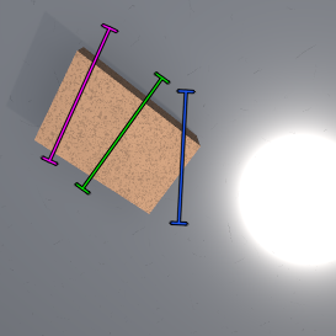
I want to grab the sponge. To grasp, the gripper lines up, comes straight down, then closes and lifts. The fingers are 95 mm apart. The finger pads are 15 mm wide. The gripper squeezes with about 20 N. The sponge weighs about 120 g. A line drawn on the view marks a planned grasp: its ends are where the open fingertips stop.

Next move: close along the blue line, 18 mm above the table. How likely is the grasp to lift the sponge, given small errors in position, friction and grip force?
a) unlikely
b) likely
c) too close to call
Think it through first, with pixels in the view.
Open fingertips: (178, 223) and (186, 91)
Way in: clear.
The fingers overlap it by 9 mm from their tips.
They meet a corner or a slope.
That's too steep for friction to hold.
Answer: a
